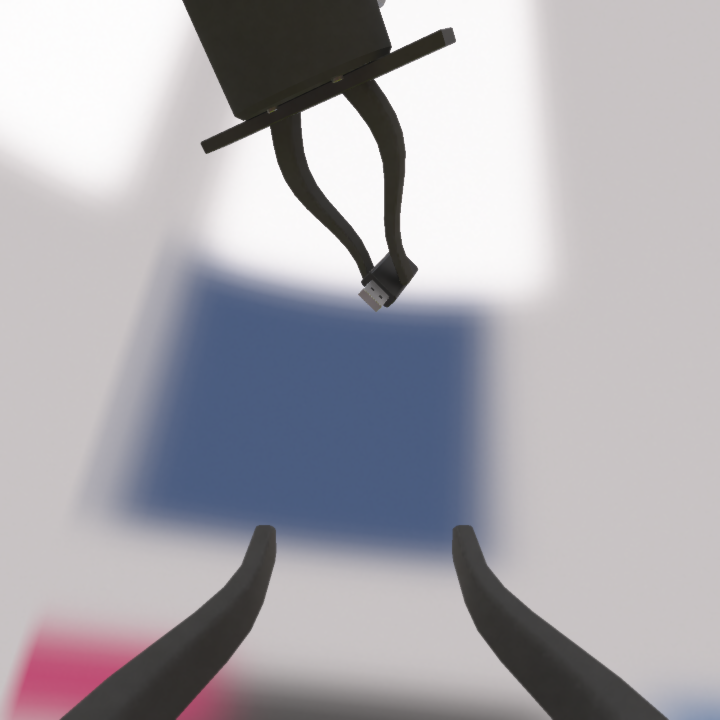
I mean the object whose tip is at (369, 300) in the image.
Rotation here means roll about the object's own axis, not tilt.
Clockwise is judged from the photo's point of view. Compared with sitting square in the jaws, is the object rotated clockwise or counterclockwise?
counterclockwise
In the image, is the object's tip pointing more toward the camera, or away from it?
toward
